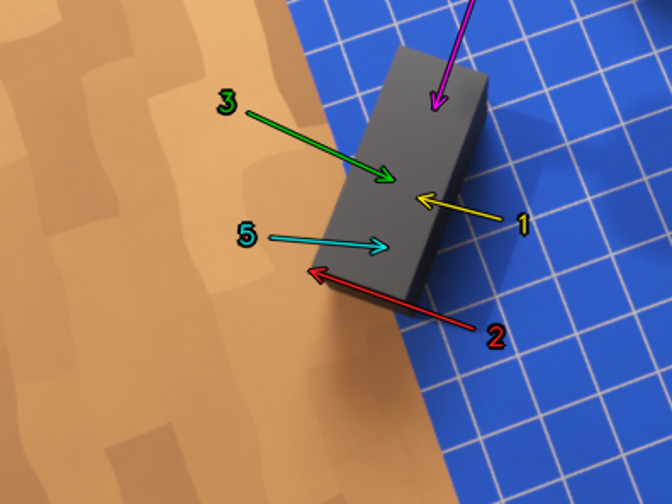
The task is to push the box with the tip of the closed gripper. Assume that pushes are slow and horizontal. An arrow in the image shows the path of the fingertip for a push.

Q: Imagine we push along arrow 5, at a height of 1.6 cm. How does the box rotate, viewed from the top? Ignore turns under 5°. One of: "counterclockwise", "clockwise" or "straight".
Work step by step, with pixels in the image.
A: The push goes from [270, 237] to [385, 247].
In the image, it goes mostly right.
The center of mass is at [406, 185]. Projected to the push's height, it's at [407, 191].
The push's line passes below the center of mass.
Pushing right, below the center of mass, turns it counterclockwise.
Answer: counterclockwise
